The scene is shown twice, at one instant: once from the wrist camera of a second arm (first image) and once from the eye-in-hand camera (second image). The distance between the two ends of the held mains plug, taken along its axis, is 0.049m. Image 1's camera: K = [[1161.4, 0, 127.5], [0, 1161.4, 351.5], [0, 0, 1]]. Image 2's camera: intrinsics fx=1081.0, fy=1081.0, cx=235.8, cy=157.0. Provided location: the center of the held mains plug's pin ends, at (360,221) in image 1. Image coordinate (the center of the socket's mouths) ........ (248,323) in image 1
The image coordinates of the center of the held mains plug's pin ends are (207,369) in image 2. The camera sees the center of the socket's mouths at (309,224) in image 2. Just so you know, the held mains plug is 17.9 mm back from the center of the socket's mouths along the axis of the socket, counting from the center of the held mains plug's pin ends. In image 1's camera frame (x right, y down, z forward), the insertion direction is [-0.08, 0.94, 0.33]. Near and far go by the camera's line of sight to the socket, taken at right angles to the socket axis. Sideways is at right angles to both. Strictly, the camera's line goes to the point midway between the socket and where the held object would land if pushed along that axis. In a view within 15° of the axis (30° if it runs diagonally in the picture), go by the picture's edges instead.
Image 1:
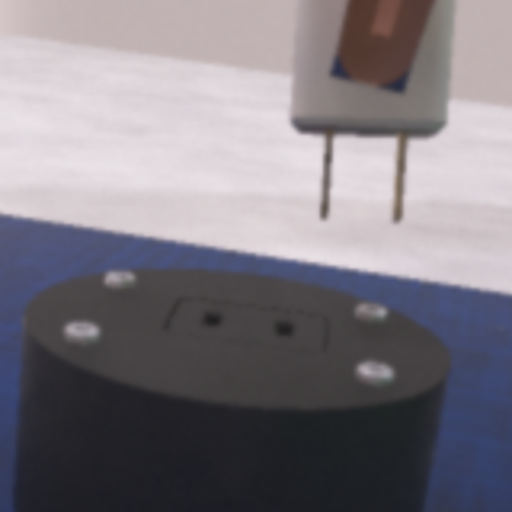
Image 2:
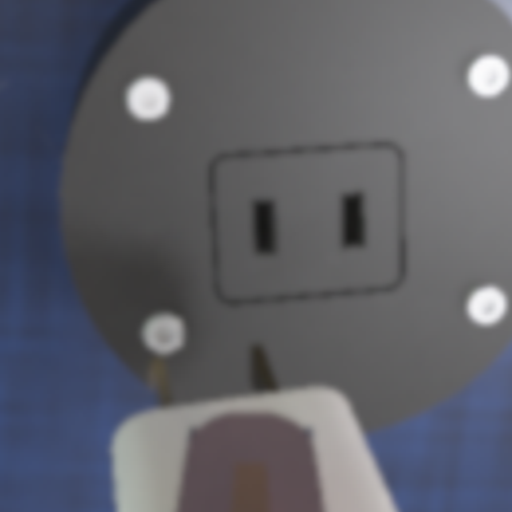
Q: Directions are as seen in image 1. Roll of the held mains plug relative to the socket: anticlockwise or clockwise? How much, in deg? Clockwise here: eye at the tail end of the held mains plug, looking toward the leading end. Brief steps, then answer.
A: Across its leading end, its midline runs from (319,219) to (400,222)
Matched to the socket, that would run from (319,219) to (400,222)
So it's rolled about 0°
Answer: 0°

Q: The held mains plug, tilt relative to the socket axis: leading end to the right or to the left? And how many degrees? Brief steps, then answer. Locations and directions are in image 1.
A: Leading end at (360,221)
20 mm back along its center line: (367,107)
If it were straight, that would be at (377,107)
The difference has a component of 8.8 px to the left
At about 5.82 px/mm, that's 8.8 / 5.82 = 1.5 mm
Its tail end leans asin(1.5 / 20) = 4° that way, so its leading end points to the right
Answer: 4° right

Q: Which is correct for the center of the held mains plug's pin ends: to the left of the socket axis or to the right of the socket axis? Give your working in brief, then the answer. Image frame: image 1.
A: Leading end at (360,221), socket at (248,323)
Gap along the axis ≈ 17.9 mm
Pushed straight in, it lands at (345,316)
Its miss has a component of 94.9 px to the right
Scale that way ≈ 5.63 px/mm
Offset = 94.9 / 5.63 = 16.9 mm
Answer: right

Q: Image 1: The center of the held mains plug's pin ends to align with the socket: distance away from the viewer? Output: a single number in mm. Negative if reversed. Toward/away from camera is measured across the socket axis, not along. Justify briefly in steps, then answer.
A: Image 1: leading end at (360,221), socket at (248,323)
Image 2: leading end at (207,369), socket at (309,224)
Let g be the gap along the axis, d the offset away from image 1's camera, and s the offset to the right in image 1
s ≈ 16.8 mm
In image 1 it looks 20.5 mm out along the axis: 0.95 g + 0.3 d - 0.01 s = 20.5
In image 2 it looks 8.6 mm out along the axis: 0.34 g + 0.82 d - 0.46 s = 8.6
Solving: g = 17.8 mm, d = 12.5 mm
Answer: -12.5

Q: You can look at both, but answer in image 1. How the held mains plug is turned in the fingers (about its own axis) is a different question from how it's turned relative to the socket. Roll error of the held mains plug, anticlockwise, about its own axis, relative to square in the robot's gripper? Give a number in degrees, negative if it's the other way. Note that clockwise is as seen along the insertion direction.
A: 0

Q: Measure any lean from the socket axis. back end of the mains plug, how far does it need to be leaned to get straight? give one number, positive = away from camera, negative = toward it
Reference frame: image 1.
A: -14°
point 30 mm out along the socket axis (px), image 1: (269,153)
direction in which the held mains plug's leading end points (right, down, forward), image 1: [-0.05, 1.00, 0.08]
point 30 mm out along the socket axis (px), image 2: (356,299)
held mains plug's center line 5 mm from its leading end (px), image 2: (214,394)
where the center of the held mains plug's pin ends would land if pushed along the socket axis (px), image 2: (195,317)

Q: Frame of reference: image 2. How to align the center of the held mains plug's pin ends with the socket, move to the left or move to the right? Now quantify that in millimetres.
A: 19.9 mm right

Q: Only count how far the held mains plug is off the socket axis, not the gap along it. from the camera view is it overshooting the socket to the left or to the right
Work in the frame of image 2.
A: to the left
